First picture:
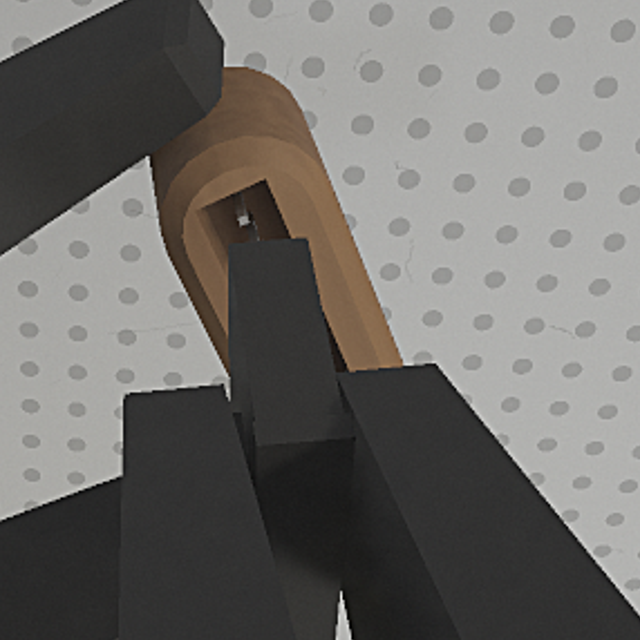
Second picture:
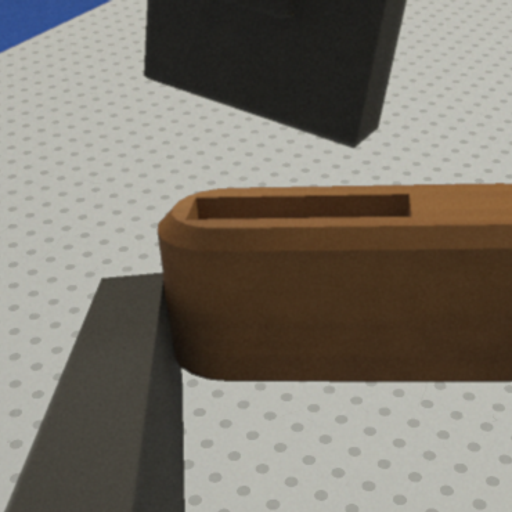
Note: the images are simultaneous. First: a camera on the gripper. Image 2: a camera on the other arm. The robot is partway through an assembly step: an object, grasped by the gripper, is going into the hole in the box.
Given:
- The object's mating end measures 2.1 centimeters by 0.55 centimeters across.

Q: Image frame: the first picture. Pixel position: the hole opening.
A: [280, 305]
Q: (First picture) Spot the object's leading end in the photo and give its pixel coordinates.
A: [264, 348]
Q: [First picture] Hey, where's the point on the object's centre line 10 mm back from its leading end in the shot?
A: [281, 446]
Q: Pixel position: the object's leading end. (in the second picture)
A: [259, 105]
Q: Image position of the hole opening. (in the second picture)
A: [299, 206]
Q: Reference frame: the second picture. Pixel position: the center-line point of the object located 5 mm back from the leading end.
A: [267, 48]
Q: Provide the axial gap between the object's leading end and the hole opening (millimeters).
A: 10
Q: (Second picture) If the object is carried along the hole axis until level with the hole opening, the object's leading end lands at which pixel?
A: [266, 213]
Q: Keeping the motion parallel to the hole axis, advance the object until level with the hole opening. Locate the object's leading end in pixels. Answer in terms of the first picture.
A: [248, 282]
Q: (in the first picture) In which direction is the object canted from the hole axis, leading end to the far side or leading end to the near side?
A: Near side
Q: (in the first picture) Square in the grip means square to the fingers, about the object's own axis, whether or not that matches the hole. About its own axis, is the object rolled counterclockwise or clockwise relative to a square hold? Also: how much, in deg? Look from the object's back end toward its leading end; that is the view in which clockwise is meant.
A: 0°
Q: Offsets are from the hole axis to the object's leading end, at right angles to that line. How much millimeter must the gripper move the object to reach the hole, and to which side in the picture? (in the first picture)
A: 2 mm to the right
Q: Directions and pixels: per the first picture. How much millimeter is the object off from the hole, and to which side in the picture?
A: 2 mm to the left
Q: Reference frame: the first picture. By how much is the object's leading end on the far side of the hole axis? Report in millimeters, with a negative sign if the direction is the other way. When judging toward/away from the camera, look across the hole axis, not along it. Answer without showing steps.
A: -3
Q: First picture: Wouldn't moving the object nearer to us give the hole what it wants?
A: No
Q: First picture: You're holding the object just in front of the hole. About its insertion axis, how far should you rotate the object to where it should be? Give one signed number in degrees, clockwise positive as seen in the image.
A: -21°
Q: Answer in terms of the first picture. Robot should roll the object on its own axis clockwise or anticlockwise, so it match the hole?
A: anticlockwise
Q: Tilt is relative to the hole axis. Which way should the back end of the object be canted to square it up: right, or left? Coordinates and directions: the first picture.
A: It should be canted right.
